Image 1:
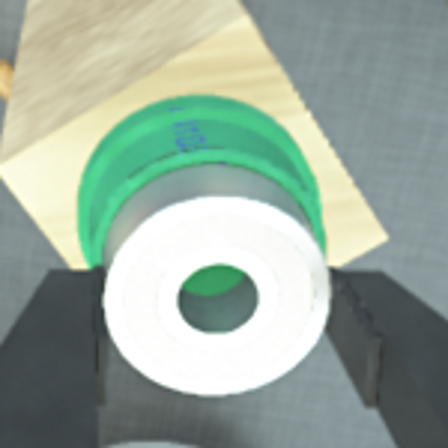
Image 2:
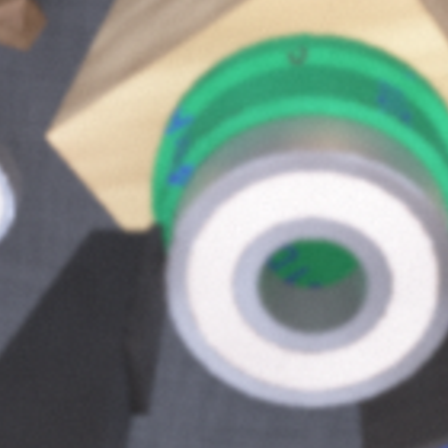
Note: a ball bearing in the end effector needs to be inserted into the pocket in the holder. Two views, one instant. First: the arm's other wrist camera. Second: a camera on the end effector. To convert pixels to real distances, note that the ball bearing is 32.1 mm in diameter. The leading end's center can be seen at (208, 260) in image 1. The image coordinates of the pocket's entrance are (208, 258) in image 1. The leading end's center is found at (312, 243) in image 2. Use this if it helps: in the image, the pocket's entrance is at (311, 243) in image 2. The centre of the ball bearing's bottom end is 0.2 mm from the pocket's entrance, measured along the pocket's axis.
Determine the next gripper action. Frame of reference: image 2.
It's lined up and straight, so slide it straight in.
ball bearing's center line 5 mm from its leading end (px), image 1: (213, 279)
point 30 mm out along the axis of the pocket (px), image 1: (244, 401)
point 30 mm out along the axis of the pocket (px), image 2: (311, 401)
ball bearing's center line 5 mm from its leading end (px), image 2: (312, 264)
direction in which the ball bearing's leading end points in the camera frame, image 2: [0.00, -0.42, 0.91]
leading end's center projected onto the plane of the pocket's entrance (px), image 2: (312, 242)
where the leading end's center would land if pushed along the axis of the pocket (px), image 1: (208, 259)
